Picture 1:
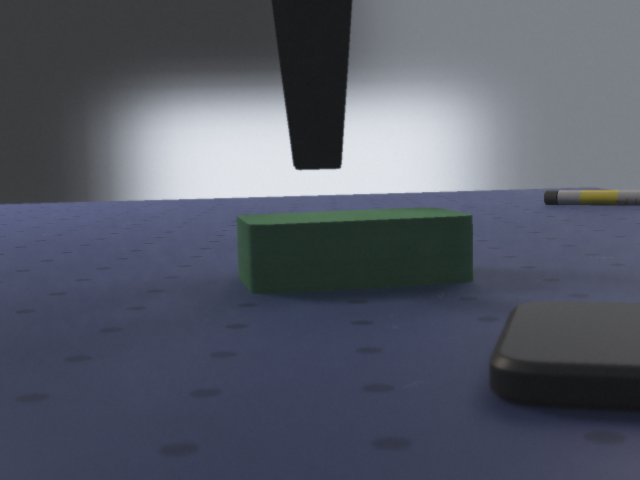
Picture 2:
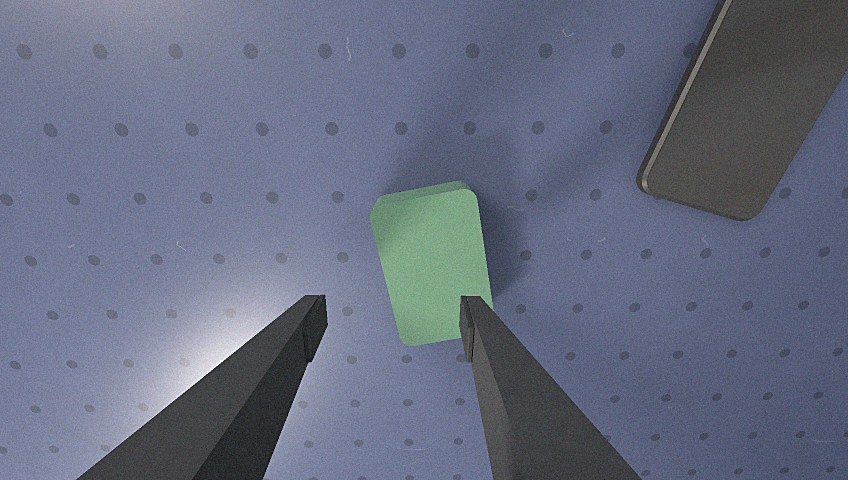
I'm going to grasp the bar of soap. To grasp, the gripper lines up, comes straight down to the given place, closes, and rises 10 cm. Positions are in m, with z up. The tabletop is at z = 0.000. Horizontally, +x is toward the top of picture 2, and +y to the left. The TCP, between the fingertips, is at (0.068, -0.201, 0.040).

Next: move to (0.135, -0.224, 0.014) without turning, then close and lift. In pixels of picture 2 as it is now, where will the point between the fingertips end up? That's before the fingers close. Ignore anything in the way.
(442, 156)

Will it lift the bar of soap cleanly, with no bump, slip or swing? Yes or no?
No
